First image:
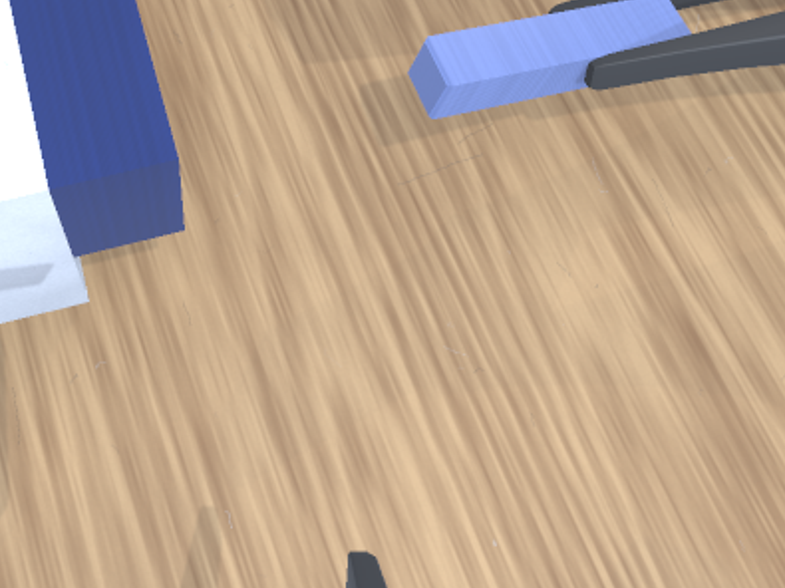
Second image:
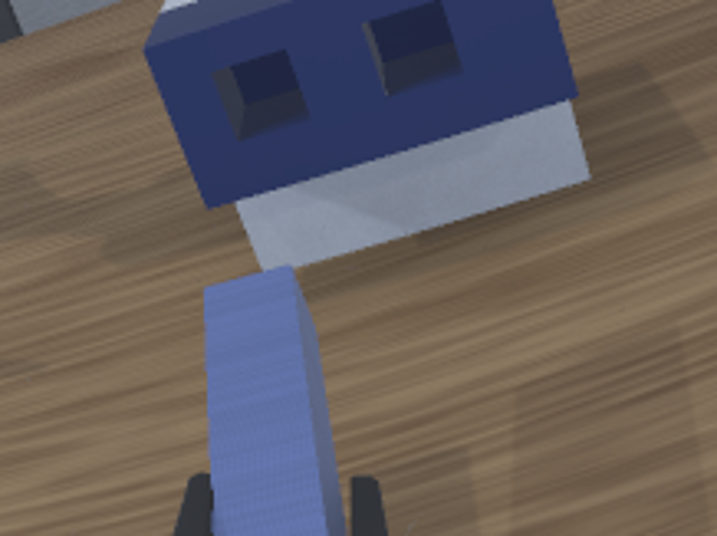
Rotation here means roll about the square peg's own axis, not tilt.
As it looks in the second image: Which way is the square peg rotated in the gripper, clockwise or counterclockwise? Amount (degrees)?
16° counterclockwise
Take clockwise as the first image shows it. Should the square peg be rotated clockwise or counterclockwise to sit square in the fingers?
Counterclockwise
